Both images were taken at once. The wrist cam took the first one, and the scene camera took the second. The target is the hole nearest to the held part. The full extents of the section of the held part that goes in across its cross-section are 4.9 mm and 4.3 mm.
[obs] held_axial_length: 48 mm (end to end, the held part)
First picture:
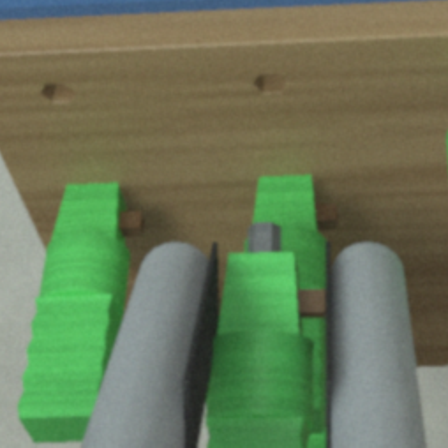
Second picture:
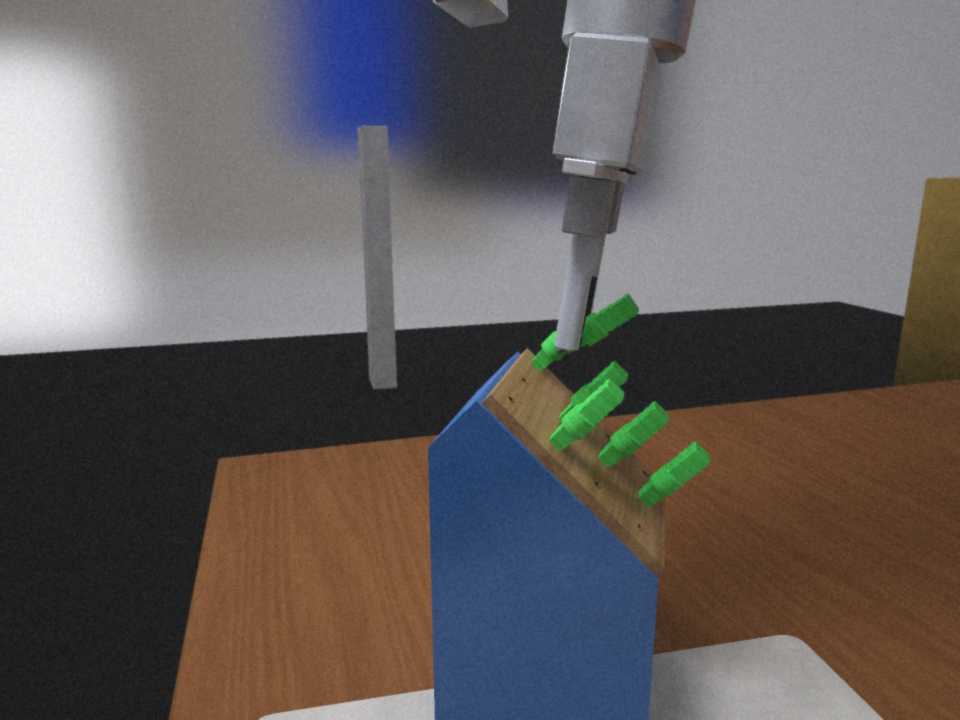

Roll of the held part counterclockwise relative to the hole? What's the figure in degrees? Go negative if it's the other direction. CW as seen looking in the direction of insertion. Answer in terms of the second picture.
0
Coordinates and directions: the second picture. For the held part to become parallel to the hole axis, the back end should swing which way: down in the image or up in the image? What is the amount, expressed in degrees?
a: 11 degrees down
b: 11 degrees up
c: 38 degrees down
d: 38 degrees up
b
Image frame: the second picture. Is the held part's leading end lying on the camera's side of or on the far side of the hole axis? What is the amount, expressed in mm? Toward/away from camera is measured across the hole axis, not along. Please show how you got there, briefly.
The second picture: tip at [557, 350], hole at [525, 381]
The first picture: tip at [264, 226], hole at [270, 84]
Let g be the gap along the axis, d the offset away from the second picture's camera, and s the offset downward in the second picture
s ≈ 0.1 mm
In the second picture it looks 24.4 mm out along the axis: 0.94 g + 0.33 d = 24.4
In the first picture it looks -0.2 mm across the axis (right is positive): 1.0 d + 0.04 s = -0.2
Solving: g = 26.0 mm, d = -0.2 mm
=> Camera's side, 0.2 mm
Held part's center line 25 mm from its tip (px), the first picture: [259, 403]
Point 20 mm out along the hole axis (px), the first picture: [267, 191]
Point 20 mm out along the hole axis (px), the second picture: [550, 357]
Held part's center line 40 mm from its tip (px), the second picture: [620, 311]
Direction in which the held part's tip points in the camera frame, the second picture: [-0.77, 0.51, 0.37]
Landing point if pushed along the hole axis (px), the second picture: [525, 381]
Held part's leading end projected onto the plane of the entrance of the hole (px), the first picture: [269, 84]
